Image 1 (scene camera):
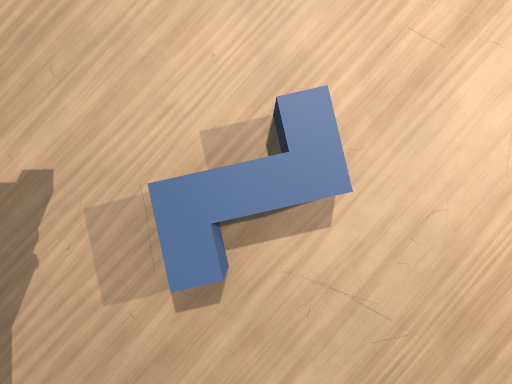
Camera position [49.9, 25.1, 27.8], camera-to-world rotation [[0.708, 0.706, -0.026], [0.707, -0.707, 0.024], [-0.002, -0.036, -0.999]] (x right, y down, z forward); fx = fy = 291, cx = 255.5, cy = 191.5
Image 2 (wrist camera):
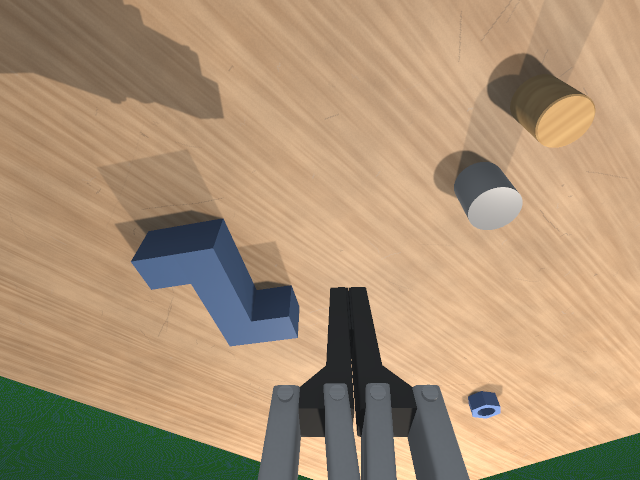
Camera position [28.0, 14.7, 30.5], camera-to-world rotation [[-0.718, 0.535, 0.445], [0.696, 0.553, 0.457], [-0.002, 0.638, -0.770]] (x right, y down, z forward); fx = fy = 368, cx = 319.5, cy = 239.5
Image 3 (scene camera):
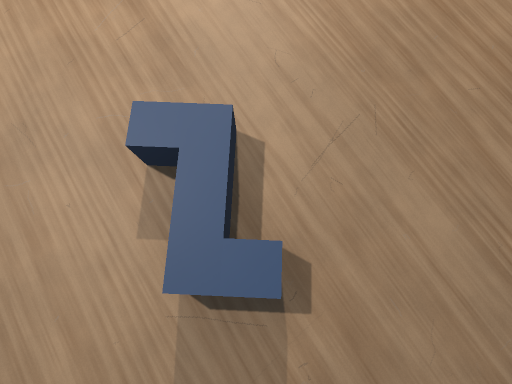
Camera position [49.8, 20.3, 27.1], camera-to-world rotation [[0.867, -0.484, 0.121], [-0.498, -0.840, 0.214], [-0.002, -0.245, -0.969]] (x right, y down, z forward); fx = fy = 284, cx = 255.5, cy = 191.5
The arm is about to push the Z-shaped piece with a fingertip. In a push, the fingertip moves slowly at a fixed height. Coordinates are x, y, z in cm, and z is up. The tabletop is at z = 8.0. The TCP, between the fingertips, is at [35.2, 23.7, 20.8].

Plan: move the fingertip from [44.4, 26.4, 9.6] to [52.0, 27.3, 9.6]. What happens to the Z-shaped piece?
It slides, and turns clockwise by about 25° (seen from above).
